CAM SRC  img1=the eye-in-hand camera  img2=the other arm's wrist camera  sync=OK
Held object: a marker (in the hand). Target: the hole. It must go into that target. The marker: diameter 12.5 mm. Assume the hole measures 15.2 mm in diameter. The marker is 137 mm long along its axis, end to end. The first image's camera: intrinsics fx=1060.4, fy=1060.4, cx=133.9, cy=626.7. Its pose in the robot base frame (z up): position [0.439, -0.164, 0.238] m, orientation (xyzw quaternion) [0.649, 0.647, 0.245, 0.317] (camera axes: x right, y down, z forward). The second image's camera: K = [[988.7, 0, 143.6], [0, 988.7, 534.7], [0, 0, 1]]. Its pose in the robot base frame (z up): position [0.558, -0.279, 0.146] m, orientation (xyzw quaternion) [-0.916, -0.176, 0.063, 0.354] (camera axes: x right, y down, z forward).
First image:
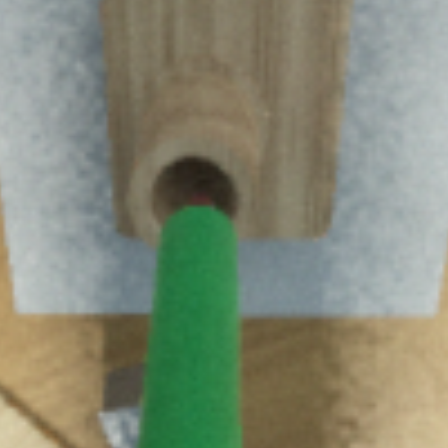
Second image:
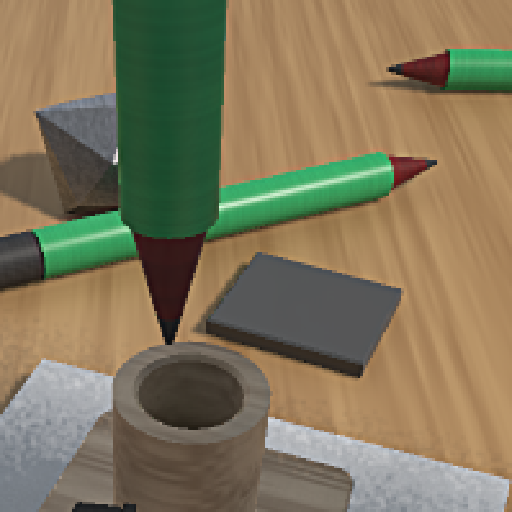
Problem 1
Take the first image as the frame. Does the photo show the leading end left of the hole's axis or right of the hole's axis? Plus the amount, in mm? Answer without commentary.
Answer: 1.3 mm right
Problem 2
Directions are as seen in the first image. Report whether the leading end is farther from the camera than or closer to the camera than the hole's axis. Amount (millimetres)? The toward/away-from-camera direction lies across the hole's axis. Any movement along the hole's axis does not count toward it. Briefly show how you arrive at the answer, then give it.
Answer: The first image: leading end at (200, 193), hole at (191, 202)
The second image: leading end at (169, 342), hole at (191, 389)
Let g be the gap along the axis, d the offset away from the first image's camera, and s the offset to the right in the first image
s ≈ 1.3 mm
In the first image it looks -1.4 mm out along the axis: 0.43 g + 0.9 d - 0.01 s = -1.4
In the second image it looks 6.4 mm out along the axis: 0.77 g - 0.26 d + 0.58 s = 6.4
Solving: g = 5.9 mm, d = -4.3 mm
Answer: 4.3 mm closer
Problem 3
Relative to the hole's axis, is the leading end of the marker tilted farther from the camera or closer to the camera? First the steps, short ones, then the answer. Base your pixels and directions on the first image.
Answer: If it were straight, the marker would be seen about 25° from end-on
It's seen about 22° from end-on
Its tail end leans 25 - 22 = 3° closer to the camera, so its leading end points farther from the camera
Answer: Farther
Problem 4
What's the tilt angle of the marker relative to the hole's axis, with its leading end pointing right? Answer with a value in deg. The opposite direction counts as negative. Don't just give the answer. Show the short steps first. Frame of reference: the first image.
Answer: Leading end at (200, 193)
50 mm back along its center line: (193, 345)
If it were straight, that would be at (182, 357)
The difference has a component of 9.3 px right
At about 7.3 px/mm, that's 9.3 / 7.3 = 1.3 mm
Its tail end leans asin(1.3 / 50) = 1° that way, so its leading end points left
Answer: -1
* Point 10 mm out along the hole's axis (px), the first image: (188, 229)
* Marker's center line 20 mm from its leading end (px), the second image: (169, 208)
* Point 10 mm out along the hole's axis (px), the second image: (194, 332)
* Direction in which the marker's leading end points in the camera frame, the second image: [0.02, 0.70, 0.71]
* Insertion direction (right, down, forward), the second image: [-0.01, 0.67, 0.74]
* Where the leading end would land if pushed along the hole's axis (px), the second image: (168, 375)
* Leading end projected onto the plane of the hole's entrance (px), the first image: (201, 178)
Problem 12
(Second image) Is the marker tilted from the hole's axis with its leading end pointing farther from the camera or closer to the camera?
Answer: Closer
